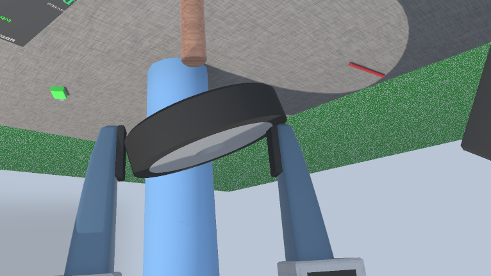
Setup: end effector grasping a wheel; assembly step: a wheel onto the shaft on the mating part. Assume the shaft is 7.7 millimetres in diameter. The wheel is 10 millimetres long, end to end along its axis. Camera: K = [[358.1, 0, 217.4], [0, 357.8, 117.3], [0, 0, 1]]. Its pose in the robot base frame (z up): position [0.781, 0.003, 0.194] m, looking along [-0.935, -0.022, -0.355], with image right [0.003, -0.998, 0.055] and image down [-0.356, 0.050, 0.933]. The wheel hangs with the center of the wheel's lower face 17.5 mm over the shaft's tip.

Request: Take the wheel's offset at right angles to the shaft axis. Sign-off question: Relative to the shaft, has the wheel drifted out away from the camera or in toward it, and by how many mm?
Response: Out away from the camera, 2.3 mm

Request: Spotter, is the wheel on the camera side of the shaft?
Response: No

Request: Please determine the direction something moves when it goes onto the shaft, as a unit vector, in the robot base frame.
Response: [0.00, 0.00, -1.00]

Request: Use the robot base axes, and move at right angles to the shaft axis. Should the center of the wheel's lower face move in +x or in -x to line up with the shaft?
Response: +x

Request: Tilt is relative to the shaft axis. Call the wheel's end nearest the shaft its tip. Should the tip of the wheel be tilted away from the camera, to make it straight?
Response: Yes

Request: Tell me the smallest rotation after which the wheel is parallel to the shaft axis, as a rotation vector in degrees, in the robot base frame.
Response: [-17, 5, 0]

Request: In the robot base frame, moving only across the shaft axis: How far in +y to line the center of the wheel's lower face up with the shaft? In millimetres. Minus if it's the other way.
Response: 1.3

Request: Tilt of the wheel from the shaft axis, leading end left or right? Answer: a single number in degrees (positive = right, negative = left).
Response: -17
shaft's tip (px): (194,61)
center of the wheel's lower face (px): (200,118)
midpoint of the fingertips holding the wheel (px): (198,127)
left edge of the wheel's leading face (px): (125,144)
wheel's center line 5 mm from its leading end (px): (206,134)
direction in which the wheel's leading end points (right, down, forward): [-0.35, -0.91, 0.24]
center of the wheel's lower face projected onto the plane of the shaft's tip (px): (198,65)
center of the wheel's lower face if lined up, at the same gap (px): (196,116)
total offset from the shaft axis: 2.7 mm
